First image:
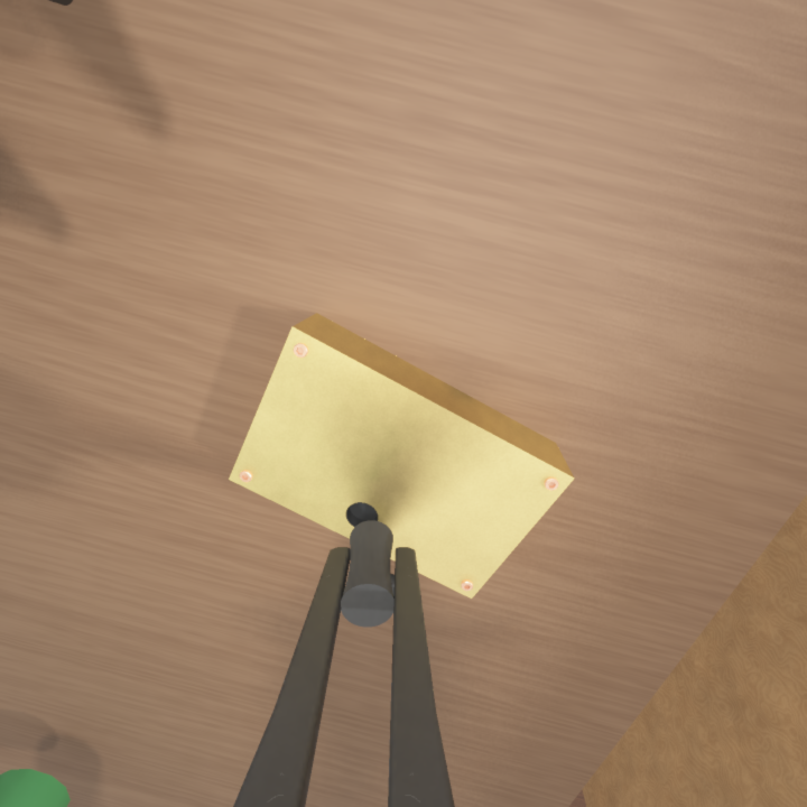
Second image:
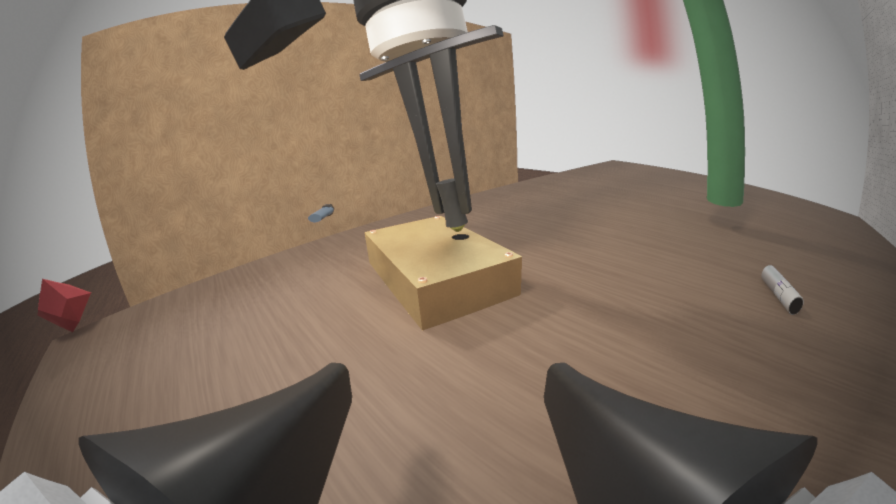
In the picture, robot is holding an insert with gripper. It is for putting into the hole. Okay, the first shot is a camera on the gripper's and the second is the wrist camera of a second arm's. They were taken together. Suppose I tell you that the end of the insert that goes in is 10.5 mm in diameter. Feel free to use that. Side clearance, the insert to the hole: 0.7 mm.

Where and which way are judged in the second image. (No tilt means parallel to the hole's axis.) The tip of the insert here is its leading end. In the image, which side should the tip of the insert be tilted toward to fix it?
Left

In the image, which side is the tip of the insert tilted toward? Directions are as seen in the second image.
Right

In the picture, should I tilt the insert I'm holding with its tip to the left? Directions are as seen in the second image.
Yes

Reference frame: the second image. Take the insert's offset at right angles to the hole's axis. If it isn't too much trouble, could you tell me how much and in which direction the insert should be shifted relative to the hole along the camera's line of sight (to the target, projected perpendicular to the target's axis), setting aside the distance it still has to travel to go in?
5.8 mm toward the camera

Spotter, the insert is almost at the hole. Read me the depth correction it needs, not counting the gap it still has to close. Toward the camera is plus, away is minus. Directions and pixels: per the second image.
+5.8 mm

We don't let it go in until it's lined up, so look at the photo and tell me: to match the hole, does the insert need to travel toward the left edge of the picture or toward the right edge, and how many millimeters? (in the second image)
Toward the right edge, 1.2 mm

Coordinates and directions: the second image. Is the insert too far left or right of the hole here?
left

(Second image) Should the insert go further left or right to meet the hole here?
right
